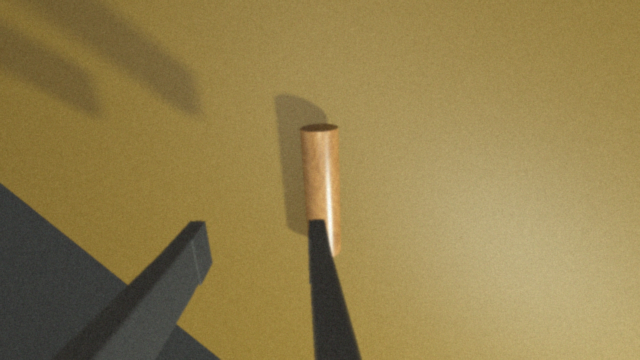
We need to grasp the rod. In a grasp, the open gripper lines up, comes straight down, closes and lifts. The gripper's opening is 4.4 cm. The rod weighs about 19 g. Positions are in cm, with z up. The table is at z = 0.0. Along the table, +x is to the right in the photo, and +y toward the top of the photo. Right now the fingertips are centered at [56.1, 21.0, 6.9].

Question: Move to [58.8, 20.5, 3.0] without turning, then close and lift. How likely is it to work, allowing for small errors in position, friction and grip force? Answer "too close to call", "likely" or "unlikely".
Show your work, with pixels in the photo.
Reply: Open fingertips: [282, 209] and [359, 209]
Their height above the table: 3.0 cm
Way in: clear.
Between the pads: nothing. They close 0.8 cm short of it.
Answer: unlikely

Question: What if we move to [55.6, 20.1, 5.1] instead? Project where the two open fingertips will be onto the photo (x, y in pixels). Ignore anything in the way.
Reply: [214, 236] and [301, 235]

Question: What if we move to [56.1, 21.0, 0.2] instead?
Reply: [243, 182] and [311, 182]
